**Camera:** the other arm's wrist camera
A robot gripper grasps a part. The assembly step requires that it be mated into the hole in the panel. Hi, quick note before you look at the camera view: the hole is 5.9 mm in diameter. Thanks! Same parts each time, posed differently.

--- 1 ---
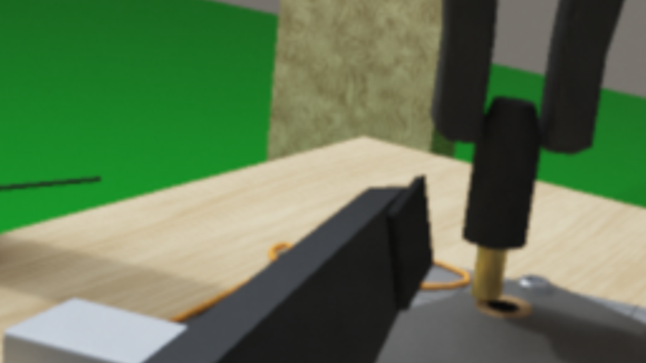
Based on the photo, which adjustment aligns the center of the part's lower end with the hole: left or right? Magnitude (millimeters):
3.3 mm right

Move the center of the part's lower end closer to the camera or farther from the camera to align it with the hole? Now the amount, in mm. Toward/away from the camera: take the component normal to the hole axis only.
0.5 mm closer

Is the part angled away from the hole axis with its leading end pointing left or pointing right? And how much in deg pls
1 degree left

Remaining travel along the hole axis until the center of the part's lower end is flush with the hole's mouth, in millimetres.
0.8 mm

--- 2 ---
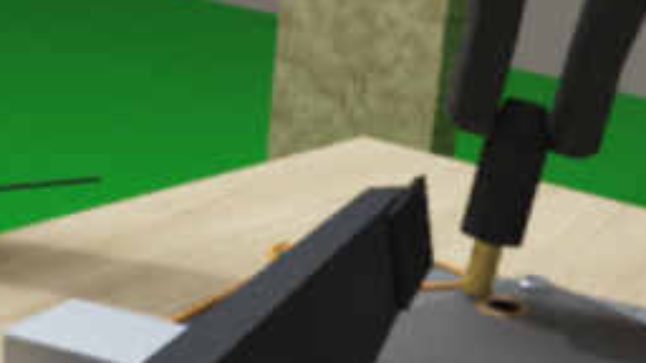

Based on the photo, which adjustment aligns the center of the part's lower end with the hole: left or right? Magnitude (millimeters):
5.2 mm right

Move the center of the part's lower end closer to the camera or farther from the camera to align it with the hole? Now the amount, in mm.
2.2 mm closer

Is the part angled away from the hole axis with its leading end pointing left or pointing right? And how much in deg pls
7 degrees left

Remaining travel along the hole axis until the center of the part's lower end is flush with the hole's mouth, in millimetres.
0.5 mm

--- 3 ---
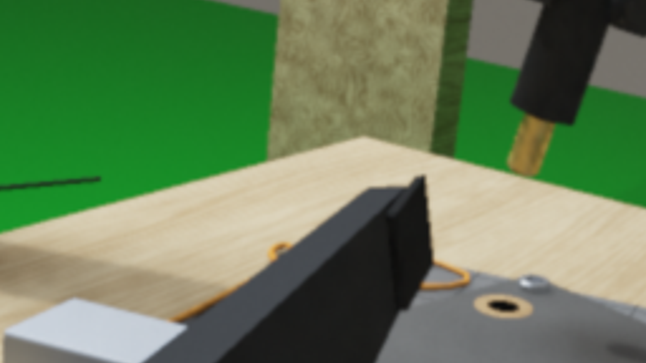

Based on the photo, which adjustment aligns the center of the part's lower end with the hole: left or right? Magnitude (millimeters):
0.1 mm right

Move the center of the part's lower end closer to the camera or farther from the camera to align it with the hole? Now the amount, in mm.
2.6 mm farther

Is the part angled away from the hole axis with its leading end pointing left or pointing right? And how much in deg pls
11 degrees left

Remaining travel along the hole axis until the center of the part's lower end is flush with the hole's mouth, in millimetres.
25.6 mm

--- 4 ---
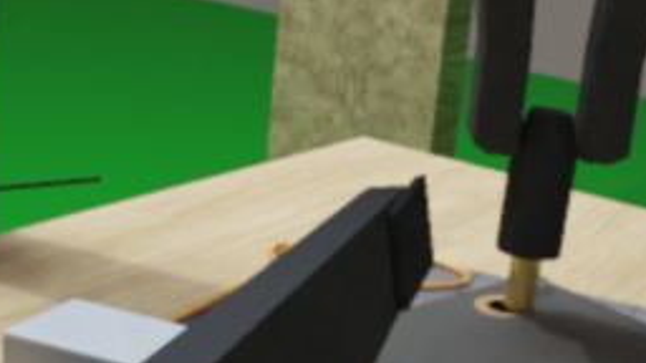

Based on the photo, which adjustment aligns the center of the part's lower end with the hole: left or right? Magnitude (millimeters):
2.7 mm left

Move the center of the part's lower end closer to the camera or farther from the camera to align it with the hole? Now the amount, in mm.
1.0 mm farther

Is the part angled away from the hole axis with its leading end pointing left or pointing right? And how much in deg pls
1 degree left

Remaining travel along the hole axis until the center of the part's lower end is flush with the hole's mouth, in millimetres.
0.2 mm

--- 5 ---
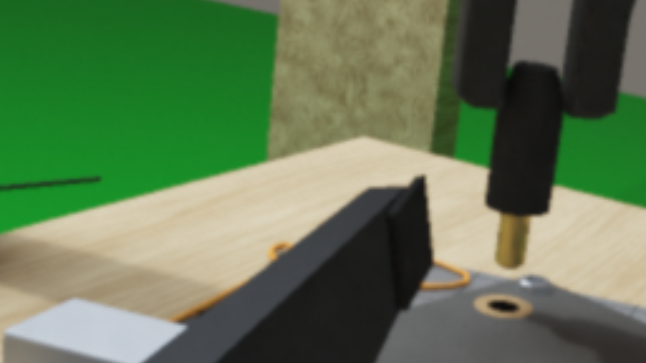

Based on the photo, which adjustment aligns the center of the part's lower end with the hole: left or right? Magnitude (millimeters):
0.0 mm

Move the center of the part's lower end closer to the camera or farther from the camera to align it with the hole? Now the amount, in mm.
0.0 mm

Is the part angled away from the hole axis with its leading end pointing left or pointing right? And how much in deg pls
0 degrees

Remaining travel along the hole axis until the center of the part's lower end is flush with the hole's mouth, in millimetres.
7.7 mm

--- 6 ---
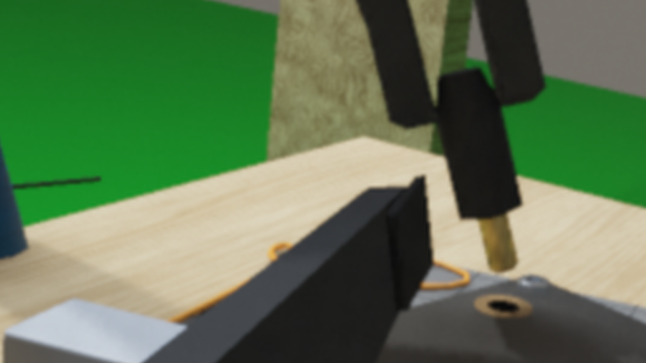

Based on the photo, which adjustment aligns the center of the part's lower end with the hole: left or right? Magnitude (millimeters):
0.6 mm right

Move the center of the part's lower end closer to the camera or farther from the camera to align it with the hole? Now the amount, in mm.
1.1 mm closer

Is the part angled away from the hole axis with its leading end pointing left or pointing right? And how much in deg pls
20 degrees right

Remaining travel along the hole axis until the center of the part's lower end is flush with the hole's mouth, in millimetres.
6.5 mm

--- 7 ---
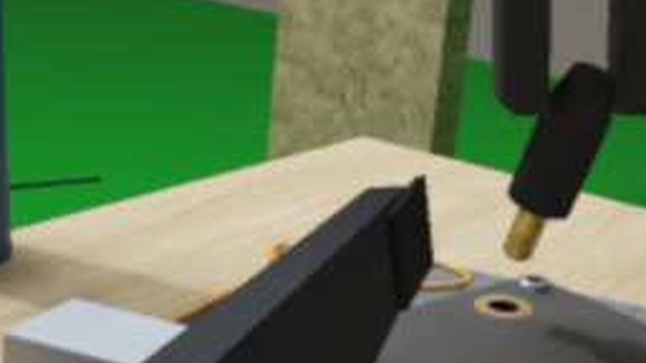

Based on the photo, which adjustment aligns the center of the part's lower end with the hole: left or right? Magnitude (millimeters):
0.9 mm left

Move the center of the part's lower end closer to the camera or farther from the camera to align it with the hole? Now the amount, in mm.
4.0 mm farther

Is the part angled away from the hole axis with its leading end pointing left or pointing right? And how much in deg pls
14 degrees left

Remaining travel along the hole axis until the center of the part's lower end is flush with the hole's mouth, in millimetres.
11.0 mm

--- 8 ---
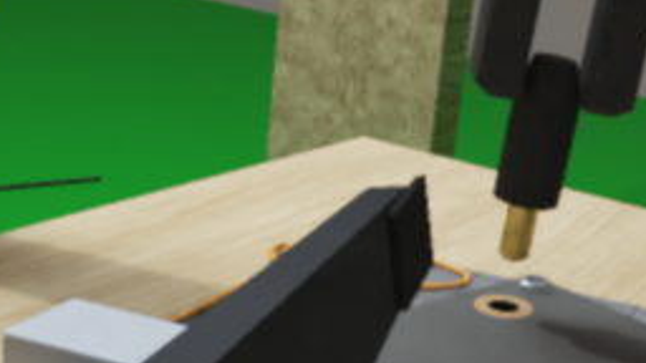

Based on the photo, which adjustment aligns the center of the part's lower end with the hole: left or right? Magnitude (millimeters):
0.5 mm left

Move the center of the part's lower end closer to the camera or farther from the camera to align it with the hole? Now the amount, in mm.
2.3 mm farther

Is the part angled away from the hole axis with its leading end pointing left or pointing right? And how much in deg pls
4 degrees left

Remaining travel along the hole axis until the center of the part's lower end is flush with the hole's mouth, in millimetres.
10.0 mm
